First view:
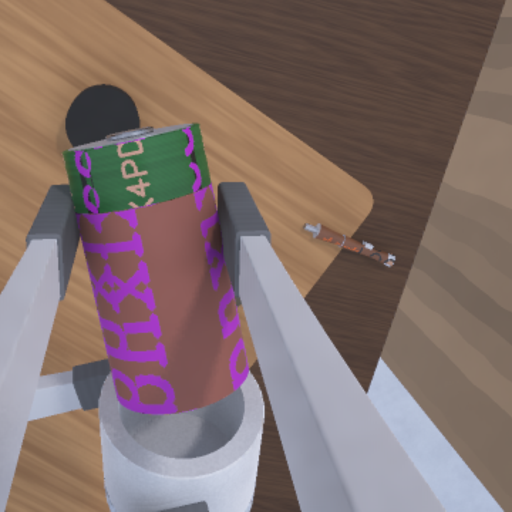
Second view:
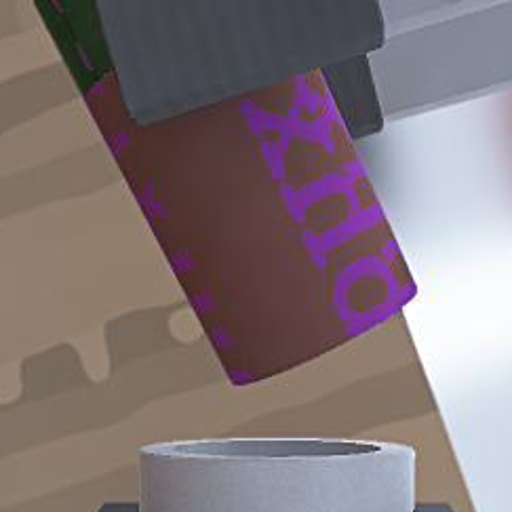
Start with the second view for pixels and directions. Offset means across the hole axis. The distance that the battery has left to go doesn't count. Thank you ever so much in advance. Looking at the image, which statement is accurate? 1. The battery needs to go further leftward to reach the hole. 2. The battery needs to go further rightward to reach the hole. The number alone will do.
1
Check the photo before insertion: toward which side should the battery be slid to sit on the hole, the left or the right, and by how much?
The left, 7.6 mm
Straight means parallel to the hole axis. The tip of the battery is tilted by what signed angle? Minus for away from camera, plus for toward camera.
-10°
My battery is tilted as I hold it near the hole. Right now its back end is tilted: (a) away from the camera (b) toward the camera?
b
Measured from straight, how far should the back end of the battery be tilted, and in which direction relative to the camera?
10°, away from the camera
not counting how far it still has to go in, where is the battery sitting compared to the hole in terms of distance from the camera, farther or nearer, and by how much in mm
nearer, 1.0 mm
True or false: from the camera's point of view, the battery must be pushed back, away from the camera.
True
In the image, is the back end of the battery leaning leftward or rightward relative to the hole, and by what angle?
Leftward, 27°
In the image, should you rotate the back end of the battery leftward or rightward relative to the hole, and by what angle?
Rightward, 27°
